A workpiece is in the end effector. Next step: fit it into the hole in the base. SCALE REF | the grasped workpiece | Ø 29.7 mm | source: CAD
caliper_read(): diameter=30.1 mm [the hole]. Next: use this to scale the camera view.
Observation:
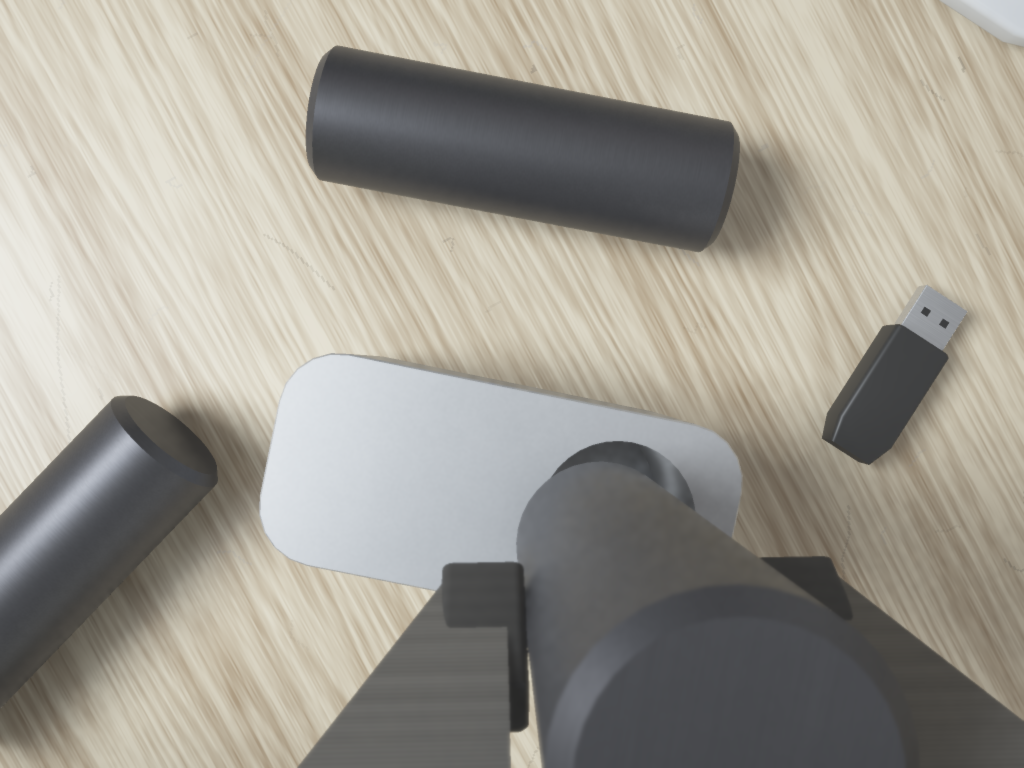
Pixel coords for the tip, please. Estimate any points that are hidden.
(598, 542)
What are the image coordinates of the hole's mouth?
(617, 519)
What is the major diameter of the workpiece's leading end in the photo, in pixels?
142 px
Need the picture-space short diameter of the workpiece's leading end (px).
140 px
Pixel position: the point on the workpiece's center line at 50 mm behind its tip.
(645, 623)
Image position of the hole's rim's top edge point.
(617, 440)
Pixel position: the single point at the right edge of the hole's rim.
(695, 519)
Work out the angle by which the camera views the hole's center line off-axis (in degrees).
12.6 deg
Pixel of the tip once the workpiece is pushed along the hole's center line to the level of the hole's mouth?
(592, 532)
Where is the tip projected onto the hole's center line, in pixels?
(624, 528)
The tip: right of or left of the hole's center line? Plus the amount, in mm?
left, 4.7 mm
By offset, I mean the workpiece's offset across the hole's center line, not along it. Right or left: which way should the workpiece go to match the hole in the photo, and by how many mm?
Right, 4.7 mm
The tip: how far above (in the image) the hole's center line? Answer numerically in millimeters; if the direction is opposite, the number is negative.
-2.5
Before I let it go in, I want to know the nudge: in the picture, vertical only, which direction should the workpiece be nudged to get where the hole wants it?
Up
